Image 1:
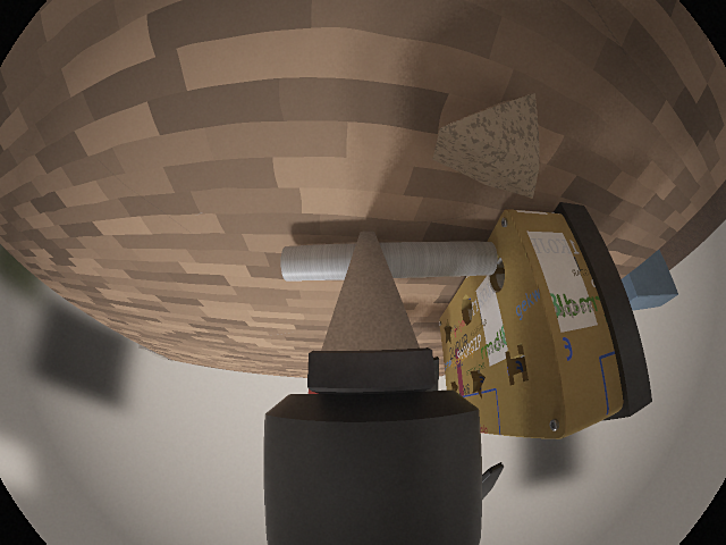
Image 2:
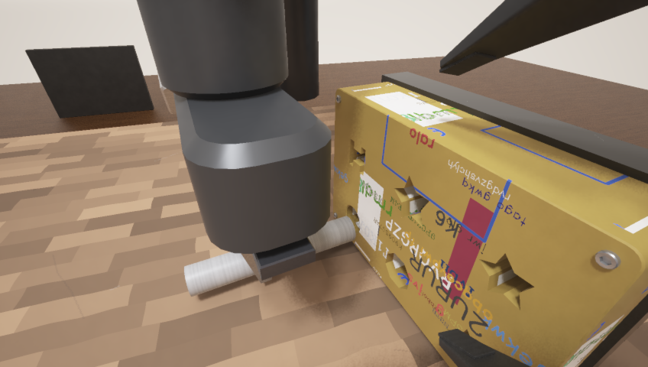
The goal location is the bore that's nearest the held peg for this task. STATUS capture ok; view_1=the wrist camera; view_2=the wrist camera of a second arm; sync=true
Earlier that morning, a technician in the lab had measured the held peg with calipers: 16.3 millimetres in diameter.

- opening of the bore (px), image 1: (495, 273)
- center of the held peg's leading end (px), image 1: (489, 258)
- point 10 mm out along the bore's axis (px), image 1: (477, 274)
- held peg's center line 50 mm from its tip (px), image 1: (388, 260)
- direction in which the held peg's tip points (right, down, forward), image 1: [1.00, -0.03, -0.02]
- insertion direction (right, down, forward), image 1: [1.00, -0.03, -0.02]
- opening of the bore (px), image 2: (352, 219)
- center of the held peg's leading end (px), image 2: (349, 228)
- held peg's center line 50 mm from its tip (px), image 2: (274, 252)
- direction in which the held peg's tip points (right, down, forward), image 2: [0.90, -0.23, 0.36]
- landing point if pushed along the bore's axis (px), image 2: (351, 227)
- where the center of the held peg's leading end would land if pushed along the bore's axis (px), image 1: (492, 258)
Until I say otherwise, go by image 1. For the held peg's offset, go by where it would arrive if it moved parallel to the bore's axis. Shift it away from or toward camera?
Toward
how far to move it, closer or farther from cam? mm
closer, 3.1 mm
